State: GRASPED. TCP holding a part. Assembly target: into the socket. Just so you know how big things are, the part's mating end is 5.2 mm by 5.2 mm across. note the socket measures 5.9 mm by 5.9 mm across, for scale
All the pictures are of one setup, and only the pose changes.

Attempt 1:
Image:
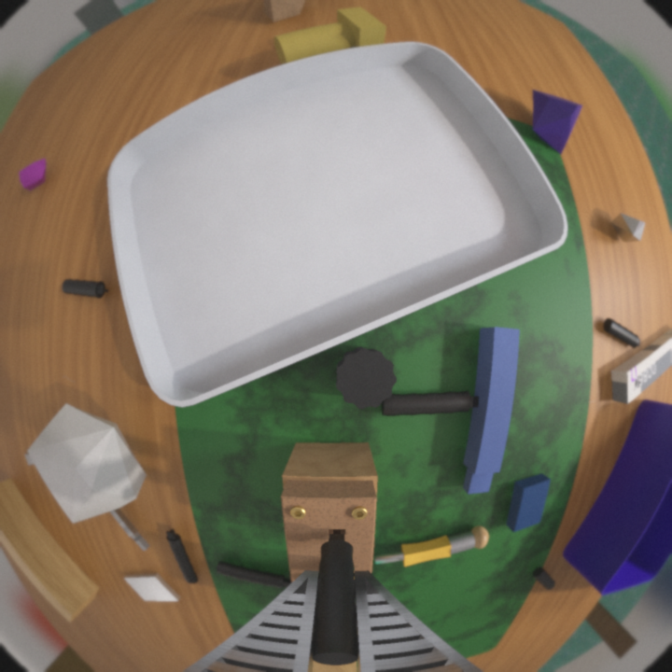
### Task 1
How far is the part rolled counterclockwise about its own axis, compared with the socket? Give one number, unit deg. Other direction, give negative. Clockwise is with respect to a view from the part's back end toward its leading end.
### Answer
0.0
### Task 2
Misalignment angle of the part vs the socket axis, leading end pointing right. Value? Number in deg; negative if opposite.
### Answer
-0.2
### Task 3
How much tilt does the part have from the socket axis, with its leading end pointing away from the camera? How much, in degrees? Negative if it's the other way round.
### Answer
-0.2
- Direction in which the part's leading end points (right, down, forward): [0.01, 0.00, 1.00]

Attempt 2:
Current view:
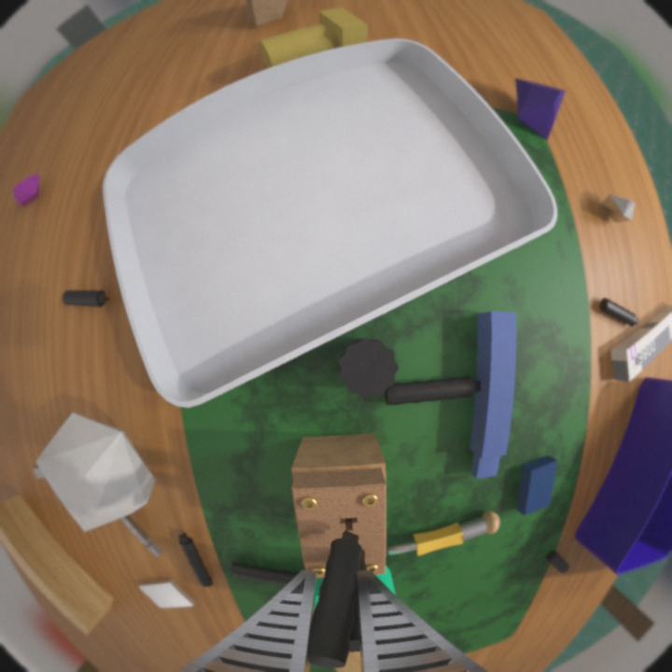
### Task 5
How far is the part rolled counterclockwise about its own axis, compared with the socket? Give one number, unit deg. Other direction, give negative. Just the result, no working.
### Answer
-33.5
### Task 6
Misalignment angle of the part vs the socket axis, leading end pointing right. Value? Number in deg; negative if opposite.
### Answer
+7.6
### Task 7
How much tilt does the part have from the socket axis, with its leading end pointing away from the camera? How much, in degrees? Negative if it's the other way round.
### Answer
-4.8
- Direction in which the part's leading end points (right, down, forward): [0.14, -0.08, 0.99]

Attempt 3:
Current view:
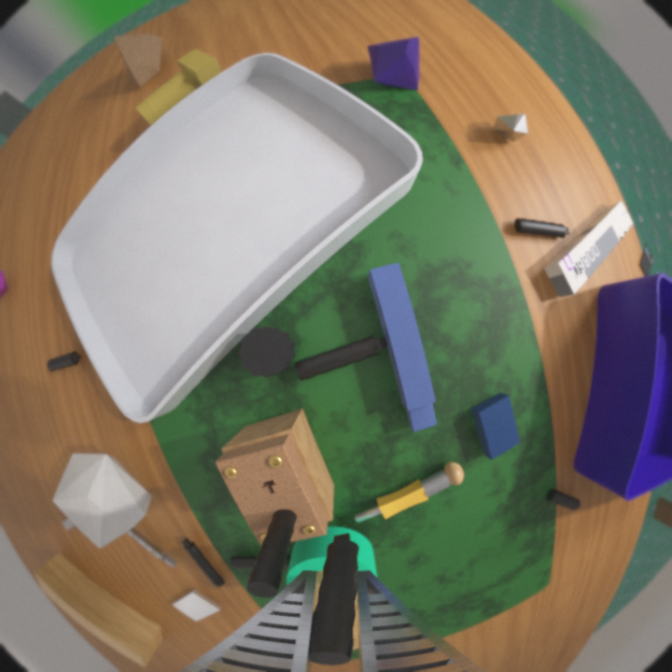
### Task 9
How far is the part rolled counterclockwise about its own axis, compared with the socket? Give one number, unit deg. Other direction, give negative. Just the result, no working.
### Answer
-0.5
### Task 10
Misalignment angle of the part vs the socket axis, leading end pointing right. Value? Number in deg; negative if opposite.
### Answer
+4.4
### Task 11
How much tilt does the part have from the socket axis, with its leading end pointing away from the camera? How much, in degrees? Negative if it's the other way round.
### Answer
-1.3
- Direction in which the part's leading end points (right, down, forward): [0.09, 0.00, 1.00]

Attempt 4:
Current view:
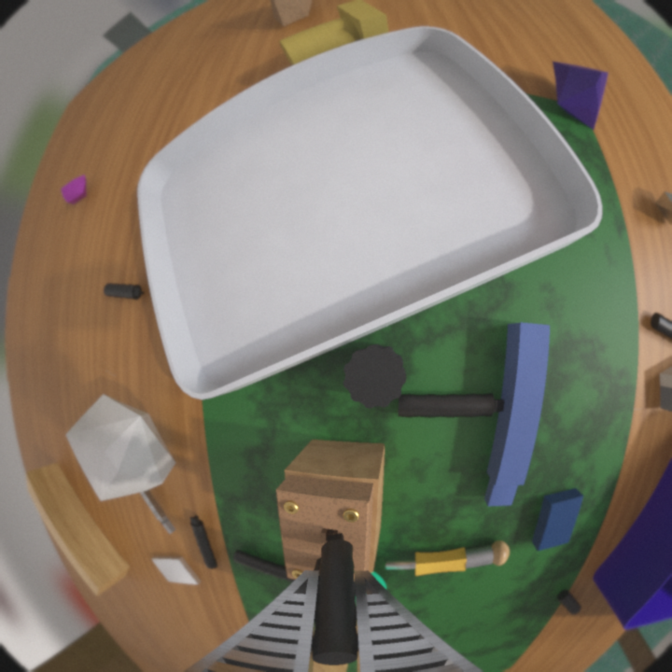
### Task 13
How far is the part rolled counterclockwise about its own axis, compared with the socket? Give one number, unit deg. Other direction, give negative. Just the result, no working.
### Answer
+18.1
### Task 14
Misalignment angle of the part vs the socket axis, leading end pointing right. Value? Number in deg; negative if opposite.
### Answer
-11.5
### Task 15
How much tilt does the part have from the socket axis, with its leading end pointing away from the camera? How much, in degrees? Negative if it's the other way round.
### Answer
+3.4
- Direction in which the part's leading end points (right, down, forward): [0.01, 0.01, 1.00]

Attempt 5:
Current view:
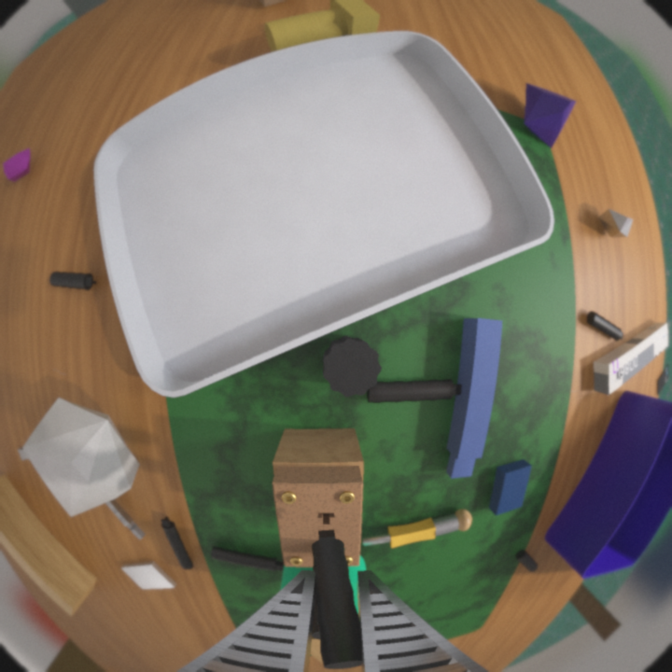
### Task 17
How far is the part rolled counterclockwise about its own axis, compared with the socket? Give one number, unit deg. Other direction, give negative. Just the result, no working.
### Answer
0.0
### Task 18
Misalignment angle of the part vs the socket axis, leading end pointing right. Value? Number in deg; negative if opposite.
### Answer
-4.4
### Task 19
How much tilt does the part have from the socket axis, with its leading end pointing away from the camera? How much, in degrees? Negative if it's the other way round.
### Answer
-5.7
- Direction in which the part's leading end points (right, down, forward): [-0.11, -0.16, 0.98]

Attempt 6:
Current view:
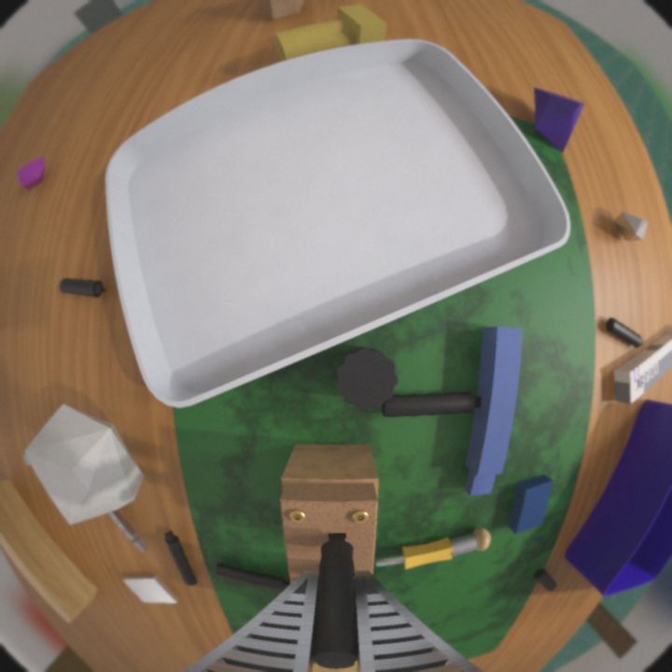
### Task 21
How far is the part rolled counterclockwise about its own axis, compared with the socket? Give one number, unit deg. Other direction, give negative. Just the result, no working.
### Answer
0.0
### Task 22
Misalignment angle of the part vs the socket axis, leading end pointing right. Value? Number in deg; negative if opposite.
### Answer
0.0
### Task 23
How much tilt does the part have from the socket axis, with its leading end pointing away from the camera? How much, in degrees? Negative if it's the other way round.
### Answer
0.0
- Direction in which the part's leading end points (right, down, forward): [0.01, 0.01, 1.00]

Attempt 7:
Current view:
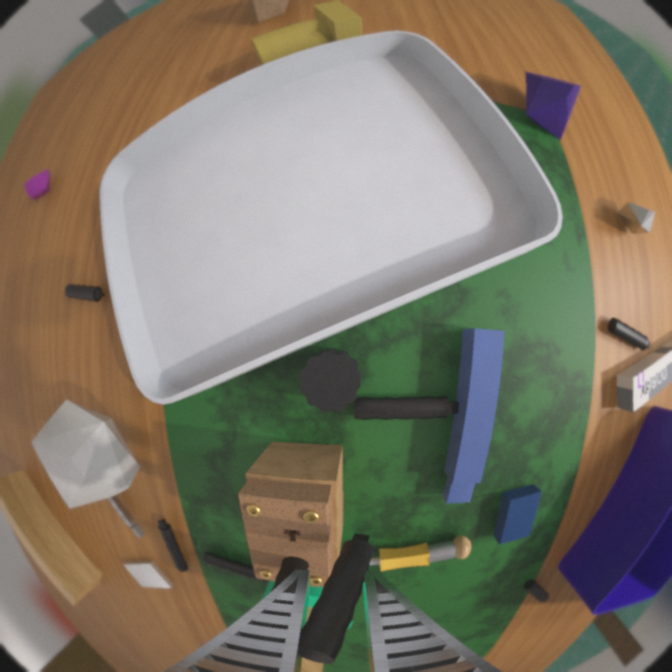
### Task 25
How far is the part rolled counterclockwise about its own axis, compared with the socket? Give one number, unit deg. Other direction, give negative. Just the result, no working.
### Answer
0.0
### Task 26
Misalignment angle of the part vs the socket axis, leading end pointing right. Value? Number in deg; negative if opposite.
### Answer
+11.8
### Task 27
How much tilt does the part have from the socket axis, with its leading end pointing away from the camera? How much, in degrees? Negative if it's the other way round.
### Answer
-2.2
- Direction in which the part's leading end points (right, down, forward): [0.29, -0.02, 0.96]

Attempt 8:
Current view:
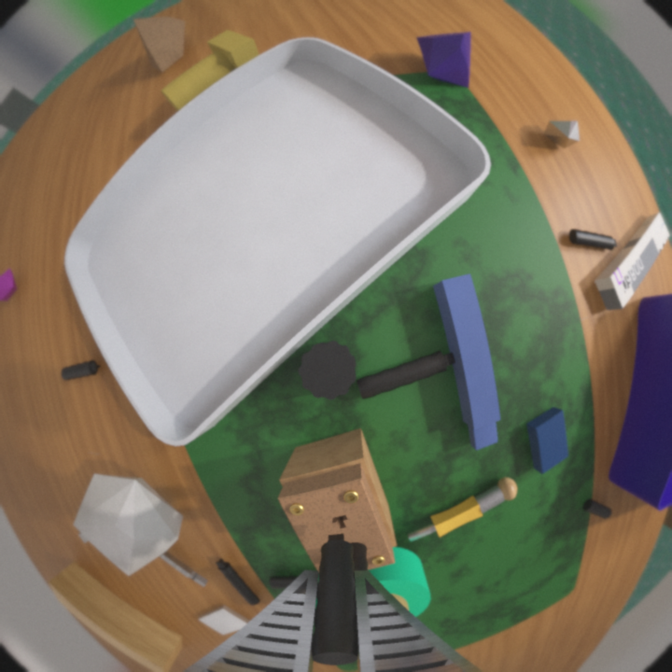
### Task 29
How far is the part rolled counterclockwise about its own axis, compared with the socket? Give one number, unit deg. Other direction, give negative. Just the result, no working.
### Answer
-9.5
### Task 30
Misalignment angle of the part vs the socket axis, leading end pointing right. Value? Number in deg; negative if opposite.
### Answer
-2.2
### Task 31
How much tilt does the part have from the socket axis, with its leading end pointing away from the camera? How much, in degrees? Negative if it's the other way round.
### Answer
+0.9
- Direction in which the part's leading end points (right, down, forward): [0.01, 0.01, 1.00]
